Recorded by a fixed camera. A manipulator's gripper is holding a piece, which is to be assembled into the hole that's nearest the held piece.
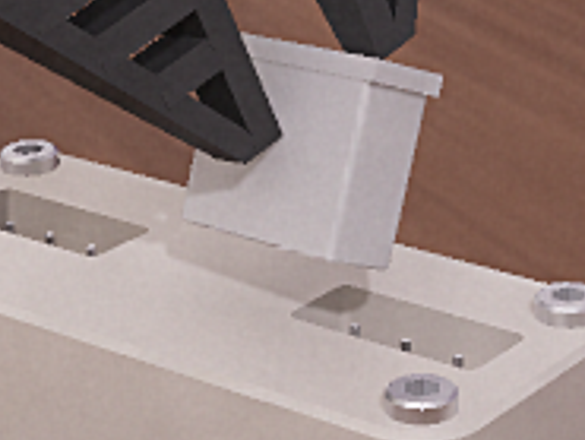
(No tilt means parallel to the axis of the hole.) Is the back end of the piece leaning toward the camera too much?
No
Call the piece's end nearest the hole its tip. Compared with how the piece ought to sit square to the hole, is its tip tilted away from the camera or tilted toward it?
Toward it
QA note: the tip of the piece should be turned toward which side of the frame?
Right
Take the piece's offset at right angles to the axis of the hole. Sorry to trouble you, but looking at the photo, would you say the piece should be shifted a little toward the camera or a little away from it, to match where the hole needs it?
toward
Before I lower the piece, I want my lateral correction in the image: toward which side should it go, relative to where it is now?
The right.
